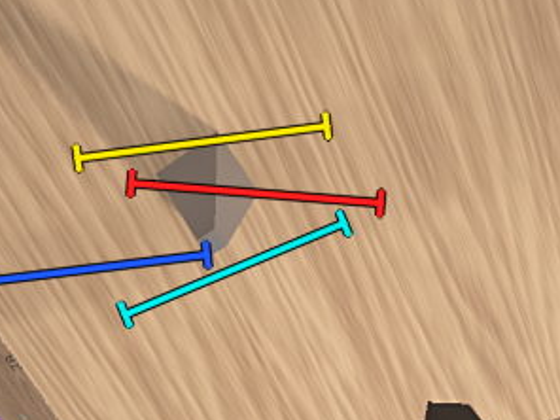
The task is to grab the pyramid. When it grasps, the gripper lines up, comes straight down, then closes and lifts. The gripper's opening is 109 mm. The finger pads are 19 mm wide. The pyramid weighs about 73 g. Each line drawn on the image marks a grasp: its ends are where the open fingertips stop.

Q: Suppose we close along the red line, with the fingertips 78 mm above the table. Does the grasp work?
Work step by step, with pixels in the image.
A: Open fingertips: [131, 183] and [380, 203]
Way in: clear.
The fingers overlap it by 24 mm from their tips.
They only catch its edge, so the first finger pushes it aside.
Answer: No.
